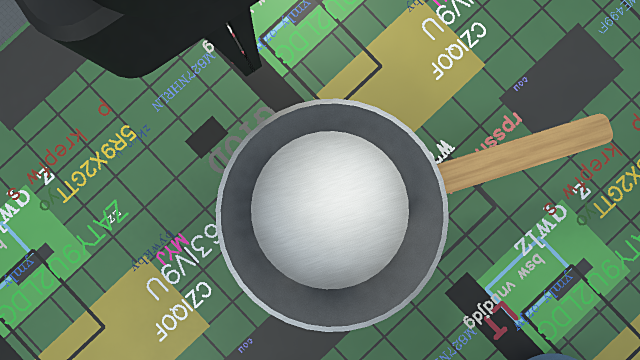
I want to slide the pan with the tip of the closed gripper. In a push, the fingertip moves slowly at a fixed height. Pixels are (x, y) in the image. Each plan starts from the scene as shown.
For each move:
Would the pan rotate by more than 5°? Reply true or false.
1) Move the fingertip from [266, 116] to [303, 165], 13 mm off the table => false
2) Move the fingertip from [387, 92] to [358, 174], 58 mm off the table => false
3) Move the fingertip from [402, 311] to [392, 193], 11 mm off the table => true
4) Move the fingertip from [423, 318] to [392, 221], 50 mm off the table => true
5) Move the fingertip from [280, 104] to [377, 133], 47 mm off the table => true
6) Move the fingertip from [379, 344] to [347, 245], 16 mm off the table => false
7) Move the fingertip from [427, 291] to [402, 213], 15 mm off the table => true
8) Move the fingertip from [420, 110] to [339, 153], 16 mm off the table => true
